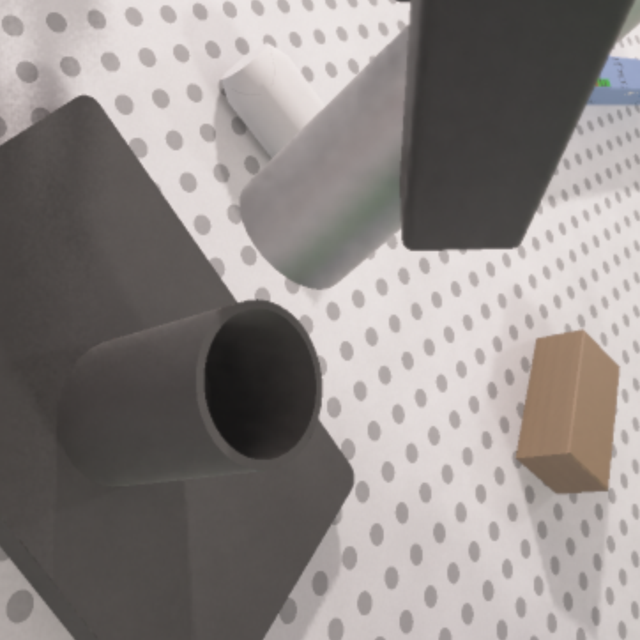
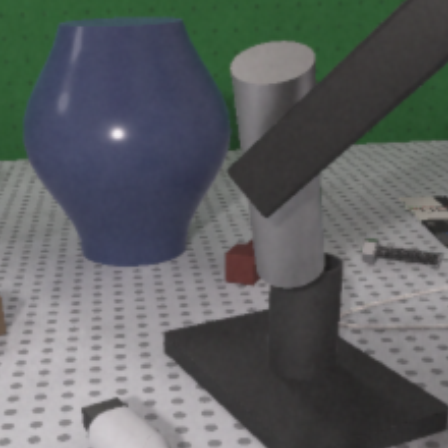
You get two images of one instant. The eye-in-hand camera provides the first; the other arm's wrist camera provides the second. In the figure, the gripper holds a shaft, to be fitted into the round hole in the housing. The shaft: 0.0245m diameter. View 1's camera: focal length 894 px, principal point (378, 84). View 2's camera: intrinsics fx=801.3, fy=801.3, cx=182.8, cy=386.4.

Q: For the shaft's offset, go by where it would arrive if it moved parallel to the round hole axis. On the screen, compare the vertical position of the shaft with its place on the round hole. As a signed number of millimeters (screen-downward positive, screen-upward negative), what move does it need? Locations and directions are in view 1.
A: +23.8 mm
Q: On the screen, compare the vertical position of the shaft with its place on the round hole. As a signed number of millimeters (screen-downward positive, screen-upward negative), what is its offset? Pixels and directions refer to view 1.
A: -23.8 mm
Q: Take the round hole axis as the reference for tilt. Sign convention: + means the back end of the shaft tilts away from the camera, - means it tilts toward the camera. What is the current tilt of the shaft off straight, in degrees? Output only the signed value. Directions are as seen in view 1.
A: +8
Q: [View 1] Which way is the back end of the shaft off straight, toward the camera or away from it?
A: Away from the camera, by 8°.
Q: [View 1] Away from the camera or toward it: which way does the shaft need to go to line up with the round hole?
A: toward
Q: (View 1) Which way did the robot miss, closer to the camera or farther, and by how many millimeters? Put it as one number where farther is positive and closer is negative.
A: +8.6 mm
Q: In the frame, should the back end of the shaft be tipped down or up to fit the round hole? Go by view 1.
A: down
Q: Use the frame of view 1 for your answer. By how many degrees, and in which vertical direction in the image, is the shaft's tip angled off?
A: 21° down
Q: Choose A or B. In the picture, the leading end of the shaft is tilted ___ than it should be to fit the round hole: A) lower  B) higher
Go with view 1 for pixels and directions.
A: A
